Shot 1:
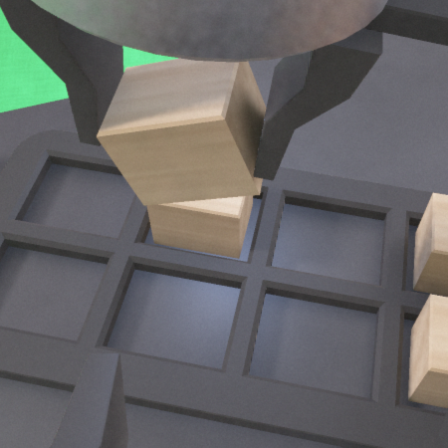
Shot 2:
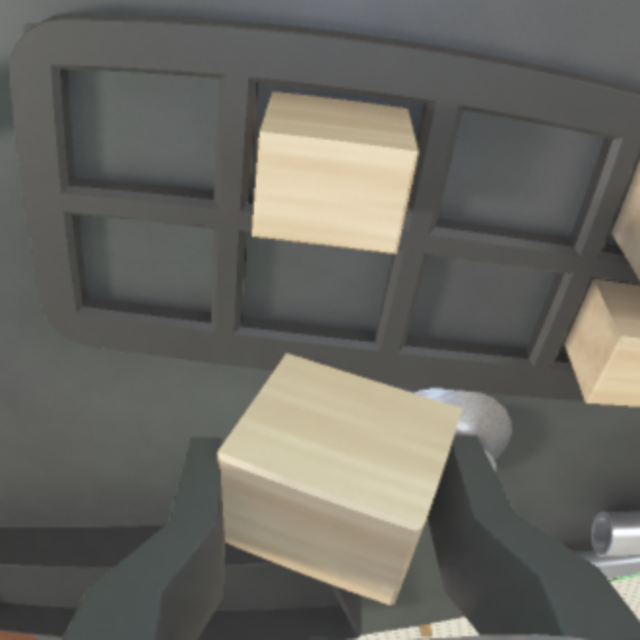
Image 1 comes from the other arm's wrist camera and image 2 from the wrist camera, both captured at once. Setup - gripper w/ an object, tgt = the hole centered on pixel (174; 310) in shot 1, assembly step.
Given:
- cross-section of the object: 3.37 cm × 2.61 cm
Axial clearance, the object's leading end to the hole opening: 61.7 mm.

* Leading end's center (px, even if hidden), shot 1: (210, 166)
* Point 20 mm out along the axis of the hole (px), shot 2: (310, 340)
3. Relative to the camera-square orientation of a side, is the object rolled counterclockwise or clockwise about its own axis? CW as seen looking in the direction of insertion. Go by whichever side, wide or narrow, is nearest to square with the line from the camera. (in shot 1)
Clockwise
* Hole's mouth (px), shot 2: (314, 294)
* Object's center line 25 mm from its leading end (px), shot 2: (316, 524)
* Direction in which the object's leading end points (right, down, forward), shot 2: [0.39, -0.51, 0.77]
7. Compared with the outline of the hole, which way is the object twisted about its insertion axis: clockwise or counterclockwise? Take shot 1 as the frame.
It's twisted counterclockwise.
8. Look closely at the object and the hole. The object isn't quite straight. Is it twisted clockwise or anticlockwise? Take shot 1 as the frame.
anticlockwise
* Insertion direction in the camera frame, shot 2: [0.06, -0.60, 0.80]
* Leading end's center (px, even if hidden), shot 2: (365, 426)
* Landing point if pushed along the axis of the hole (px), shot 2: (361, 251)
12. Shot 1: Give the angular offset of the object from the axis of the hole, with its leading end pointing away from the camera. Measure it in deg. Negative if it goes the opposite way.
-7
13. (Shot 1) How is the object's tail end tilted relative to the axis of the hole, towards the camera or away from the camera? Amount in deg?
Away, 7°
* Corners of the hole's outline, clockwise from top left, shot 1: (132, 259), (242, 280), (221, 367), (101, 343)
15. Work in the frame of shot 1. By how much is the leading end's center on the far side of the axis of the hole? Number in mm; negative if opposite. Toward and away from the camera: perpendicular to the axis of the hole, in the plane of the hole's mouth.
11.4
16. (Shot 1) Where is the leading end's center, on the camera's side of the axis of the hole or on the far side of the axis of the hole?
Far side
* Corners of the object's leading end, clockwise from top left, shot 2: (291, 355), (458, 407), (431, 490), (286, 441)
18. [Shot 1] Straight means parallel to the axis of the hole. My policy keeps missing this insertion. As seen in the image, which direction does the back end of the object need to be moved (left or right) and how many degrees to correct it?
Right, 18 degrees
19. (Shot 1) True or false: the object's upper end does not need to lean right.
false
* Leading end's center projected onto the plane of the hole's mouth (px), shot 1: (215, 276)
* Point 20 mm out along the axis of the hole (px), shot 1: (169, 282)
